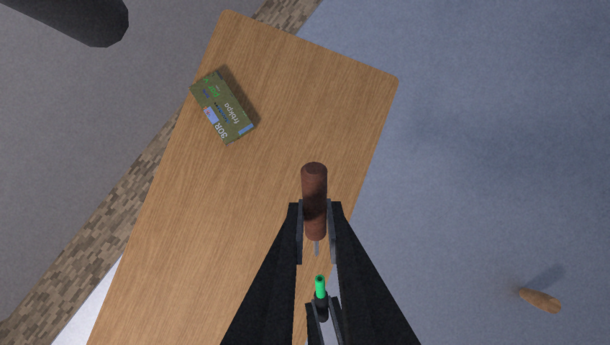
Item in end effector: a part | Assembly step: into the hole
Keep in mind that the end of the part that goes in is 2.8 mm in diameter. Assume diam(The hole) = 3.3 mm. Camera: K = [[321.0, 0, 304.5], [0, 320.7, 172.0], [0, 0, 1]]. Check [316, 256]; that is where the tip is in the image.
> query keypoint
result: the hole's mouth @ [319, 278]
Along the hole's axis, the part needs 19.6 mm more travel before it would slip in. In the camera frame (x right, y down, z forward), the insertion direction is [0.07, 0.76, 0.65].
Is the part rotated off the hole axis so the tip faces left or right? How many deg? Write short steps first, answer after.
Tip at [316, 256]
50 mm back along its center line: [314, 203]
If it were straight, that would be at [311, 193]
The difference has a component of 2.4 px right
At about 2.17 px/mm, that's 2.4 / 2.17 = 1.1 mm
Its back end leans asin(1.1 / 50) = 1° that way, so its tip points left
=> Left, 1°

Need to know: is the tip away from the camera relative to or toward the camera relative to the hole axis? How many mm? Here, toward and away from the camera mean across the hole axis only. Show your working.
Tip at [316, 256], hole at [319, 278]
Gap along the axis ≈ 19.6 mm
Pushed straight in, it lands at [317, 275]
Its miss has a component of 3.0 px away from the camera
Scale that way ≈ 1.48 px/mm
Offset = 3.0 / 1.48 = 2.0 mm
=> Away, 2.0 mm

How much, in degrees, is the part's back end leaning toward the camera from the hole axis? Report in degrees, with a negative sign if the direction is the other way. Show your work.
Tip at [316, 256]
50 mm back along its center line: [314, 203]
If it were straight, that would be at [311, 193]
The difference has a component of 9.7 px toward the camera
At about 1.54 px/mm, that's 9.7 / 1.54 = 6.3 mm
Its back end leans asin(6.3 / 50) = 7° that way, so its tip points away from the camera
=> 7
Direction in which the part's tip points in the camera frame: [0.04, 0.67, 0.74]
